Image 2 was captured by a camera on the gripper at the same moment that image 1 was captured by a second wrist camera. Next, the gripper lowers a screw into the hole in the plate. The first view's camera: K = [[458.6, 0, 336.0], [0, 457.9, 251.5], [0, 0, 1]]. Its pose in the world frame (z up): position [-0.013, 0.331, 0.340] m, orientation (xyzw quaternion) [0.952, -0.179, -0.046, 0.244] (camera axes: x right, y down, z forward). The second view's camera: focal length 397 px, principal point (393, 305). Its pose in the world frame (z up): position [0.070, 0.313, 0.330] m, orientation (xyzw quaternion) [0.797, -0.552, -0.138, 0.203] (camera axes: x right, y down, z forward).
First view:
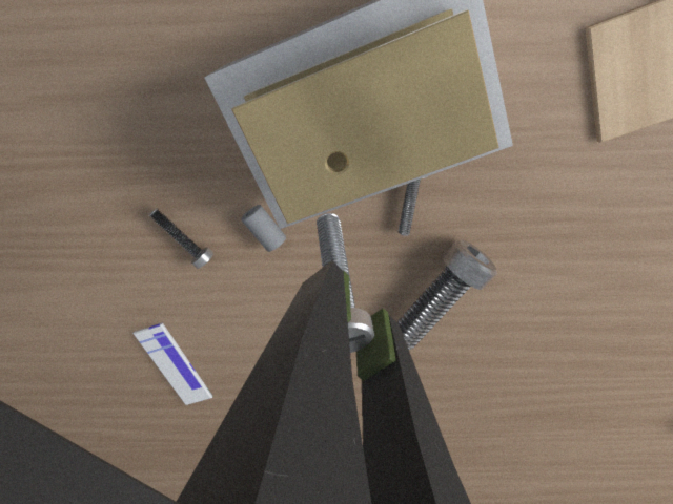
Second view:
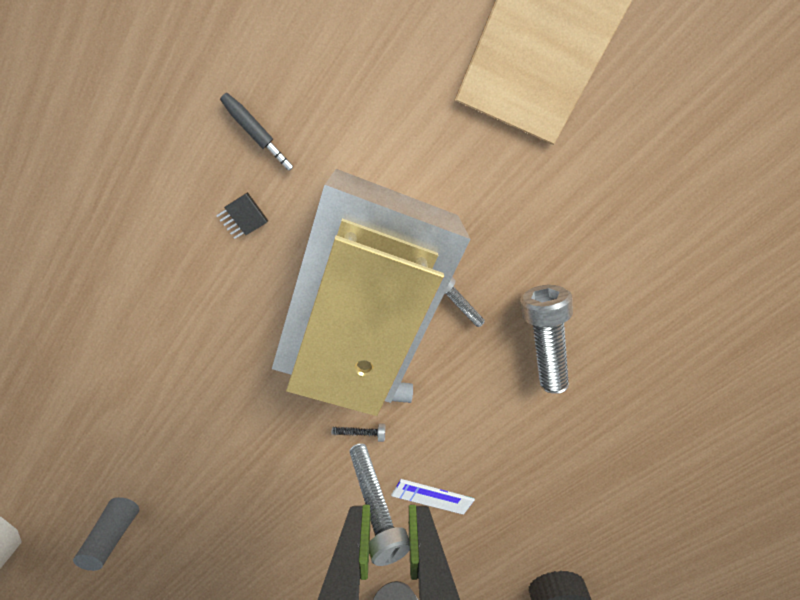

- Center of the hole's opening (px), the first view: (336, 162)
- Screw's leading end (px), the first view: (328, 221)
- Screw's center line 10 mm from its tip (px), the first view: (332, 251)
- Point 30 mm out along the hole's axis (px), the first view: (337, 198)
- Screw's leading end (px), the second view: (357, 448)
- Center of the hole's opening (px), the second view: (364, 367)
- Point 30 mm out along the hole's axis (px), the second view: (358, 420)
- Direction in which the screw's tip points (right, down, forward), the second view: [-0.34, -0.57, 0.75]
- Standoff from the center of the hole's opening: 39.5 mm
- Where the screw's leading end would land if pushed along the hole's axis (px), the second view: (364, 374)
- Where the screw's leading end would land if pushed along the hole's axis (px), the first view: (329, 169)
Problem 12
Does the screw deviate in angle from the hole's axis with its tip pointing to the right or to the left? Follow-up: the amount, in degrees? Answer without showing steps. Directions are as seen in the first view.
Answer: 7 deg left
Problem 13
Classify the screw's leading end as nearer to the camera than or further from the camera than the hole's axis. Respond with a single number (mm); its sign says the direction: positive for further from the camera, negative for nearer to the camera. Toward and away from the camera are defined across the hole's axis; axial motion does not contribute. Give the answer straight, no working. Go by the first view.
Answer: 2.3
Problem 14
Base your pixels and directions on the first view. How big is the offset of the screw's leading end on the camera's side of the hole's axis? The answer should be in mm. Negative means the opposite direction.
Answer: -2.3
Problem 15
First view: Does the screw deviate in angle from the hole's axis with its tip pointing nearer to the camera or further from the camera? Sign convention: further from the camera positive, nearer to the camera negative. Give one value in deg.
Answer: -20
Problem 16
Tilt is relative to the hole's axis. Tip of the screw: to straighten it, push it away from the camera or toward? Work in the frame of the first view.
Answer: Away
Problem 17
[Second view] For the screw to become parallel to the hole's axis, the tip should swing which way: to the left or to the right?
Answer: Right
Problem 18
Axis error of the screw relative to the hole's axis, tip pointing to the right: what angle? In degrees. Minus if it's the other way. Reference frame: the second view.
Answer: -20
